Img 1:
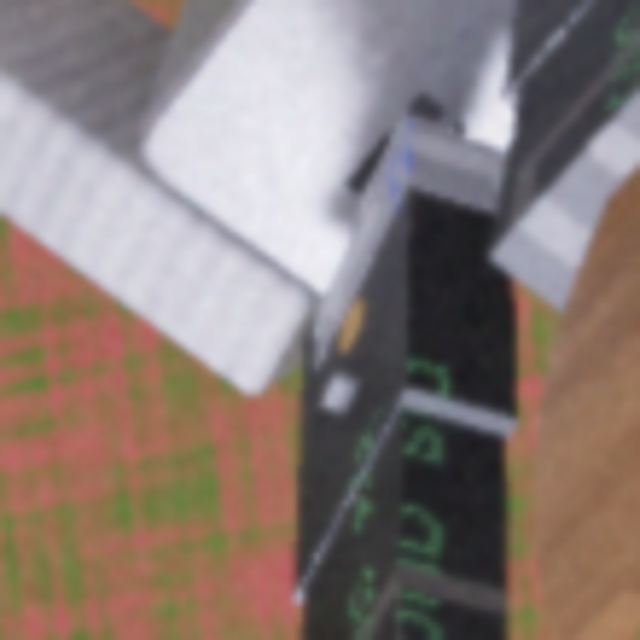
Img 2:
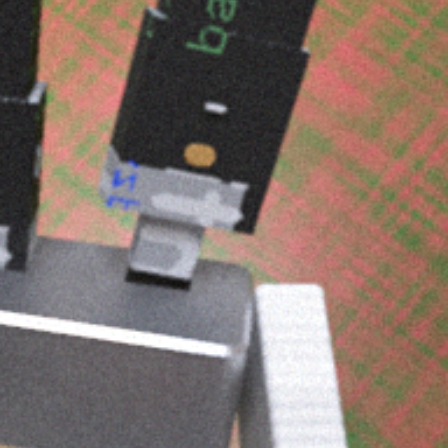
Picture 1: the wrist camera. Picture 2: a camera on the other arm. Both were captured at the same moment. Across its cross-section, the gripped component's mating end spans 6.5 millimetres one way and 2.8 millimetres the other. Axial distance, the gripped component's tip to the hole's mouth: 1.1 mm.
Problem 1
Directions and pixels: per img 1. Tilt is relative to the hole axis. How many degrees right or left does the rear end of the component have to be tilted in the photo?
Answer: 7° left.

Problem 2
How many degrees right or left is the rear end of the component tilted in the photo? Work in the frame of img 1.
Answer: 7° right.

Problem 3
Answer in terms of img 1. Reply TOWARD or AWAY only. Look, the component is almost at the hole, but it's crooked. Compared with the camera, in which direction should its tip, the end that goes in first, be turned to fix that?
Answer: AWAY

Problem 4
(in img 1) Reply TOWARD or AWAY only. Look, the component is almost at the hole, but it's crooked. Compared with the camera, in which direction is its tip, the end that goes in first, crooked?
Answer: TOWARD

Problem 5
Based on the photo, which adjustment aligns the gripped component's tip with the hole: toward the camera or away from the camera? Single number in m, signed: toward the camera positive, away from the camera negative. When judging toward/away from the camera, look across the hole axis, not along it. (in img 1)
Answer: -0.0002

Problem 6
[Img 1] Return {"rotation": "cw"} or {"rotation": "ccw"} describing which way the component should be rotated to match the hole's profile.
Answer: {"rotation": "cw"}
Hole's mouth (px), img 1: [406, 156]
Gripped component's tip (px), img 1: [406, 163]
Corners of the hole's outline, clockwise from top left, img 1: [422, 90], [470, 128], [391, 219], [343, 183]
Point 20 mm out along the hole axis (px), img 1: [366, 349]
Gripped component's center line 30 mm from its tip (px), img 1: [400, 591]
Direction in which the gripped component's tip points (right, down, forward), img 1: [0.01, -0.83, 0.55]
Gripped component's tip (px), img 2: [158, 269]
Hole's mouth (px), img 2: [158, 279]
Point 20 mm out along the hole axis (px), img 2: [183, 98]
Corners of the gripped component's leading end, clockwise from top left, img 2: [126, 259], [184, 270], [190, 279], [131, 268]
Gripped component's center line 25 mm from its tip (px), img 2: [227, 29]
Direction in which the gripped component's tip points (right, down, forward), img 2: [-0.23, 0.88, 0.41]
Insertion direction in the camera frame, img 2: [-0.07, 0.81, 0.58]
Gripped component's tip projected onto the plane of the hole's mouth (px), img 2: [156, 278]
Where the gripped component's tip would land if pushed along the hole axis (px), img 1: [408, 153]

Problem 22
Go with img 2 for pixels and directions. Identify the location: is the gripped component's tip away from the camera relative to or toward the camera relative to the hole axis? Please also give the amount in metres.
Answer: 0.0000 m
